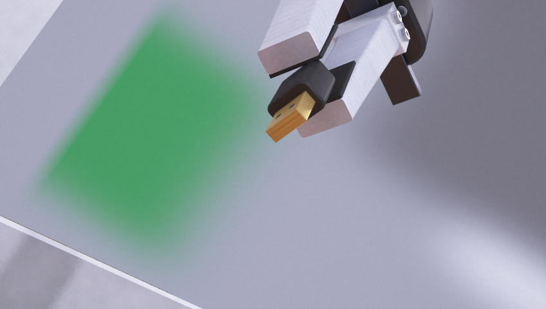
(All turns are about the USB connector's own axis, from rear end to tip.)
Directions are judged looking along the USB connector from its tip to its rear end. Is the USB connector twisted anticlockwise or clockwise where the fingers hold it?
anticlockwise
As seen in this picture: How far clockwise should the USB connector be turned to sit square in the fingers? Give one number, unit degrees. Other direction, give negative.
15
